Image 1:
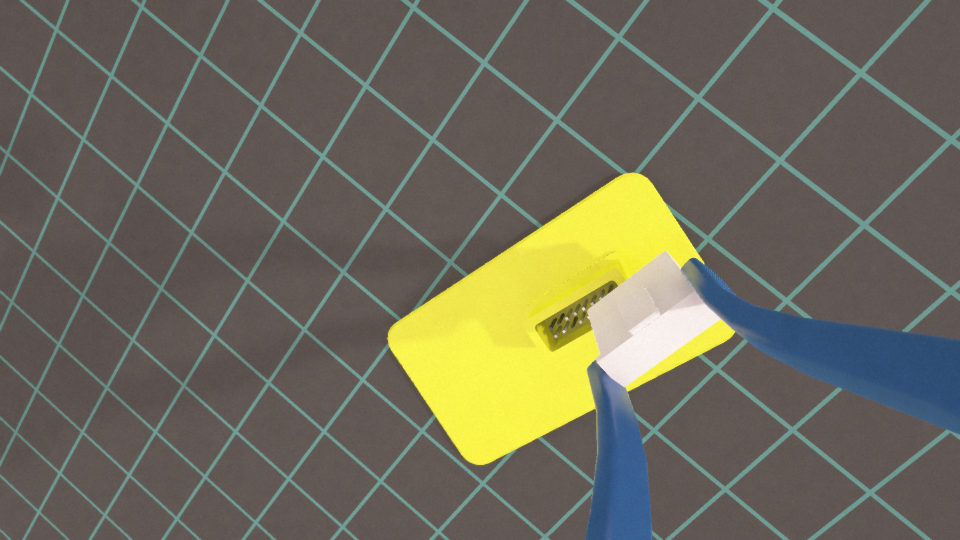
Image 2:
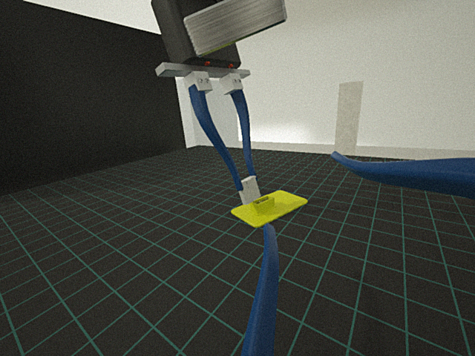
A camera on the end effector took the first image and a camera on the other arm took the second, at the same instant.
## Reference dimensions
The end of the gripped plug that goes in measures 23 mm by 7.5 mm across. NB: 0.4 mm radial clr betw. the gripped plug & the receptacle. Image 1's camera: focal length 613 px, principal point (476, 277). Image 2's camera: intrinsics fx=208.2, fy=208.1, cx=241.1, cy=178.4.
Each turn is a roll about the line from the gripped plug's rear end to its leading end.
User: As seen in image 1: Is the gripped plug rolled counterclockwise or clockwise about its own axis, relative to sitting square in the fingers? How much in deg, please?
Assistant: 11 degrees clockwise
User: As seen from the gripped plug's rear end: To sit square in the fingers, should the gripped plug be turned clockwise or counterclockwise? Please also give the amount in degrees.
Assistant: 11 degrees counterclockwise
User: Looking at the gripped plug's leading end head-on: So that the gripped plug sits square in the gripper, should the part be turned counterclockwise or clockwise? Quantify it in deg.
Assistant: 11 degrees clockwise
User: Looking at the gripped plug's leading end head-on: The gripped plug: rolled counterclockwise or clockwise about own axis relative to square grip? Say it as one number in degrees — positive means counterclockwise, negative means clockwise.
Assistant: 11
